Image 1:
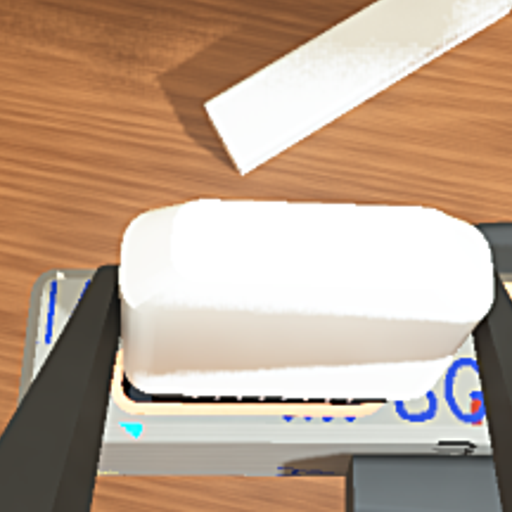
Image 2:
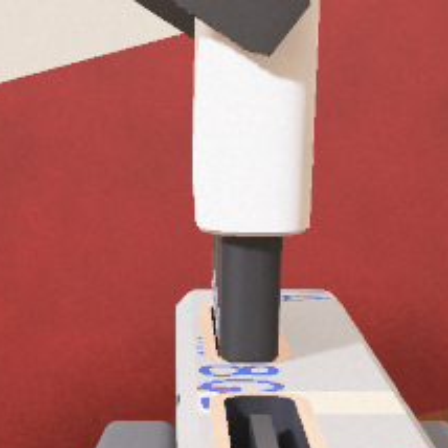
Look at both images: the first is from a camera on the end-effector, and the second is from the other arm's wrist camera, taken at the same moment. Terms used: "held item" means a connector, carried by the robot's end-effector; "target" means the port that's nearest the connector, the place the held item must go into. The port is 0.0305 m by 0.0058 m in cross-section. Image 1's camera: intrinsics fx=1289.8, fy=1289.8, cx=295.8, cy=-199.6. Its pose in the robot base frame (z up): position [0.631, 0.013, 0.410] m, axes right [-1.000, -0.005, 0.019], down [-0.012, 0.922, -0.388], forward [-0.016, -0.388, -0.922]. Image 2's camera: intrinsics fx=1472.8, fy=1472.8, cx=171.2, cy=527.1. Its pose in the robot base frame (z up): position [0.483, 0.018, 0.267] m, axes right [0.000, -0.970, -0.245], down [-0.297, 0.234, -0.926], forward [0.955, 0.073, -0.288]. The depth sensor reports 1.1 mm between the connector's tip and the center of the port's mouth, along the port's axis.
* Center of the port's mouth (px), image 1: (249, 377)
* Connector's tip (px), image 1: (272, 376)
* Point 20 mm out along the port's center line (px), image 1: (251, 332)
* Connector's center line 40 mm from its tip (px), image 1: (307, 268)
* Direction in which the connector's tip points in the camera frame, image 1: [-0.10, 0.61, 0.79]
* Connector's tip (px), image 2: (242, 323)
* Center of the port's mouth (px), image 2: (241, 329)
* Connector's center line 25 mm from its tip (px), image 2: (249, 63)
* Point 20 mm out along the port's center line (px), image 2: (244, 127)
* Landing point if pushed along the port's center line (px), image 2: (242, 334)
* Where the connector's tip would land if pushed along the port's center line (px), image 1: (271, 378)
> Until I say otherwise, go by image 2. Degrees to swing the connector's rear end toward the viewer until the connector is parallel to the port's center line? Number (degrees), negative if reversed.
-4
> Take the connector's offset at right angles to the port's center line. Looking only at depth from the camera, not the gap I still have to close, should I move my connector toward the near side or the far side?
Toward the far side.
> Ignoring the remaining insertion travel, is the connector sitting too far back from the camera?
No.
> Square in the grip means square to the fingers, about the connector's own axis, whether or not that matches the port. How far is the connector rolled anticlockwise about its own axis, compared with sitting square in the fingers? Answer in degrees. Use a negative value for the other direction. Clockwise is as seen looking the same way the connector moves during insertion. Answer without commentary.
0
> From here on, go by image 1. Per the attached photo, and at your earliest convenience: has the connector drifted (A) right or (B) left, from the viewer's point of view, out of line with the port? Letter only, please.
A
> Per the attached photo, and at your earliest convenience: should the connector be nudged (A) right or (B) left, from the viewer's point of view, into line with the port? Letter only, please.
B
